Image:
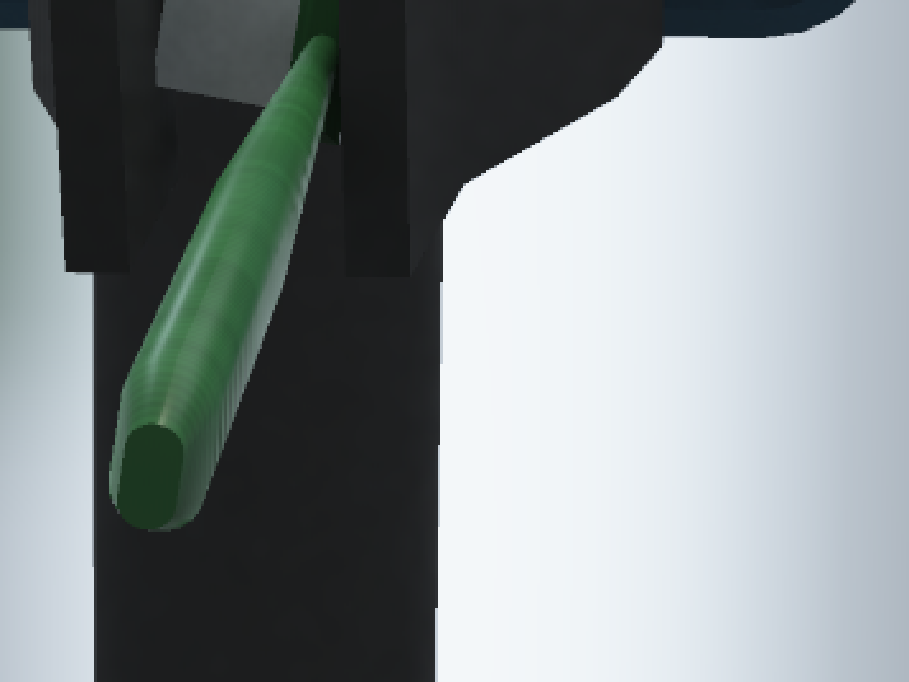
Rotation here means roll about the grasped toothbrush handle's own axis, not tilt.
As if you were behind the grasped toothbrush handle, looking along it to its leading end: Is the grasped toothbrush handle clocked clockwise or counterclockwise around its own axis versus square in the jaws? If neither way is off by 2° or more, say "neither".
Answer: counterclockwise
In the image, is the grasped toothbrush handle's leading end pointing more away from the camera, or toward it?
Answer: toward
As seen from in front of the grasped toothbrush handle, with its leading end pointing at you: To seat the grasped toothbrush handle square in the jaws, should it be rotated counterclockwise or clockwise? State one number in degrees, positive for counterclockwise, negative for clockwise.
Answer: 11
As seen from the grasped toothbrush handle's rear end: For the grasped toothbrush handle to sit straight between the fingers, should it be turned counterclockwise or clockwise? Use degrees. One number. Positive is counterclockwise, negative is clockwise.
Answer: -11
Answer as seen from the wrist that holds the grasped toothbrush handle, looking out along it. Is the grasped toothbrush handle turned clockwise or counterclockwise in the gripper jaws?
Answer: counterclockwise
